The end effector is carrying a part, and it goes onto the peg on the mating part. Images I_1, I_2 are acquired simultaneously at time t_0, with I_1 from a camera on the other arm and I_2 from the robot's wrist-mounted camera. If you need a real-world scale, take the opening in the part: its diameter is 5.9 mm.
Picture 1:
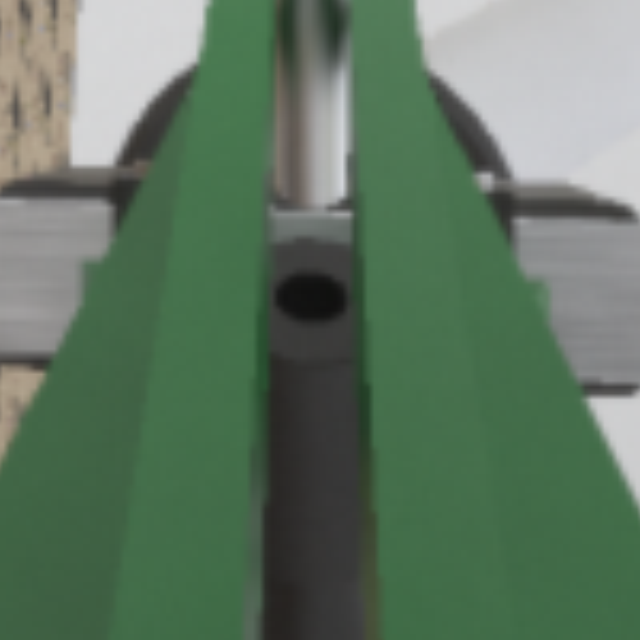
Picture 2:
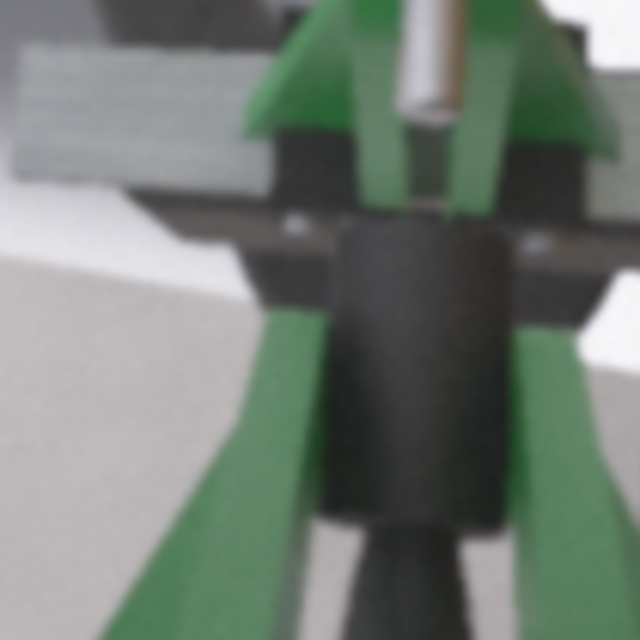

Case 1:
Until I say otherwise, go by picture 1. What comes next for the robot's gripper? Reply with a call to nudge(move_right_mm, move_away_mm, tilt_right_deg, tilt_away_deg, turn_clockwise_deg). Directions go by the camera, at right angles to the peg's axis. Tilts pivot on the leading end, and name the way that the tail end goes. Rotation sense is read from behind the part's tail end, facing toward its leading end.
nudge(0.0, 0.0, 0, 0, 0)

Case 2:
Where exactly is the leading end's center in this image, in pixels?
[311, 297]

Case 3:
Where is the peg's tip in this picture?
[311, 190]

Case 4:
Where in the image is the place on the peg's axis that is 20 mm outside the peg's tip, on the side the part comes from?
[311, 394]

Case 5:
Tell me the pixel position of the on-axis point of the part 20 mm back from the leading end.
[311, 493]

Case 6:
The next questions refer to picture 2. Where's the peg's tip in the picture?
[430, 116]

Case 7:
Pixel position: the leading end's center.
[424, 239]

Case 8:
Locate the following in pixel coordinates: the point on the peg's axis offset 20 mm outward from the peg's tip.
[419, 362]

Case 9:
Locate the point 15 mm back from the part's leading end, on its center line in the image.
[416, 431]

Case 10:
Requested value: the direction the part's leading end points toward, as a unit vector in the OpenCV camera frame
[0.09, -0.91, 0.39]

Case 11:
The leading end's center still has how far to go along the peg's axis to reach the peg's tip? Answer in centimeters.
1.0 cm

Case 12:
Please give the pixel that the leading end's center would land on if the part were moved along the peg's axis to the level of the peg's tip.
[430, 116]

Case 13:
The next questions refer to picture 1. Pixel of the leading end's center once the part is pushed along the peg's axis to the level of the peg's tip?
[311, 190]

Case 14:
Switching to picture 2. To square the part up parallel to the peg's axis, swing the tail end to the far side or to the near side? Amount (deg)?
0°
